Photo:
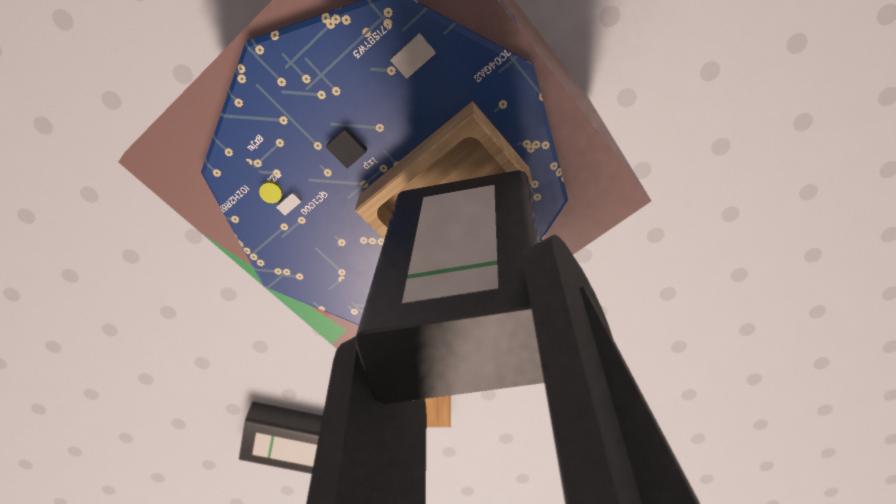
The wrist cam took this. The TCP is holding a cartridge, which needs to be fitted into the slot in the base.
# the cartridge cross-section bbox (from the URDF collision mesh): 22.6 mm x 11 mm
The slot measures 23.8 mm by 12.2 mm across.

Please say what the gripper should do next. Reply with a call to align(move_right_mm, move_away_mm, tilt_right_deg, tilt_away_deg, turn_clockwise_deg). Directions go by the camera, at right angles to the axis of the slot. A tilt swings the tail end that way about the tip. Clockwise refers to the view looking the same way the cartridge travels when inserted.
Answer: align(-4.2, 0.9, 2, 2, -29)
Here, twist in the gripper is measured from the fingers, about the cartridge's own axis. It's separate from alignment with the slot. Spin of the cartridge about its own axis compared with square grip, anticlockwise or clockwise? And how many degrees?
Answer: 21° clockwise
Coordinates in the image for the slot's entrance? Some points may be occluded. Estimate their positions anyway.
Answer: (442, 197)
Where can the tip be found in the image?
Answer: (465, 209)
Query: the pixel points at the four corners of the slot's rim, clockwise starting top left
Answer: (371, 212), (471, 131), (515, 181), (416, 256)
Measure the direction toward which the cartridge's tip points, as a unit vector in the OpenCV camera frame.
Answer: [0.05, -0.48, 0.88]
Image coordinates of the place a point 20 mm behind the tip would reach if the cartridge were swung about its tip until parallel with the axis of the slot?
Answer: (467, 269)
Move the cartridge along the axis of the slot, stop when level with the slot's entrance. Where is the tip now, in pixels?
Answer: (465, 192)
